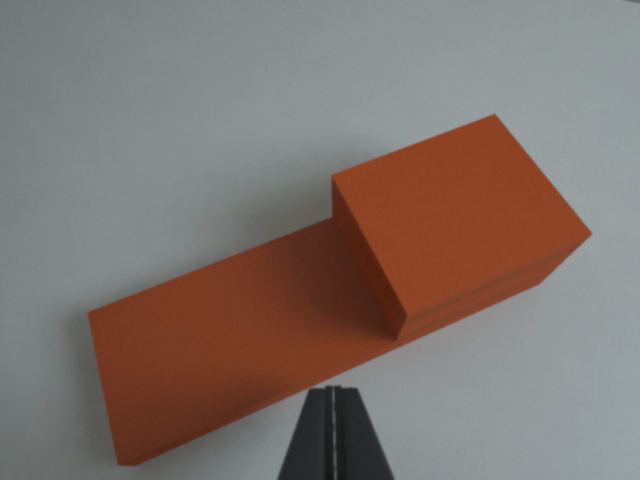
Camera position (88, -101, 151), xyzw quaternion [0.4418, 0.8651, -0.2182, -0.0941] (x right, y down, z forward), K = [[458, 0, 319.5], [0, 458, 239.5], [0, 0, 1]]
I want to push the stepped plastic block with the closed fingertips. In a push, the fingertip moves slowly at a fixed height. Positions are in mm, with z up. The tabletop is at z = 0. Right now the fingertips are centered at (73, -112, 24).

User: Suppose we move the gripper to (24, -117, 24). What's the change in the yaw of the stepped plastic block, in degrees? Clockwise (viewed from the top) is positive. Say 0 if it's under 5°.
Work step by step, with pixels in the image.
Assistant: The push goes from (333, 399) to (412, 252).
In the image, it goes mostly up.
The center of mass is at (377, 265). Projected to the push's height, it's at (379, 252).
The push's line passes right of the center of mass.
Pushing up, right of the center of mass, turns it counterclockwise.
Answer: -12
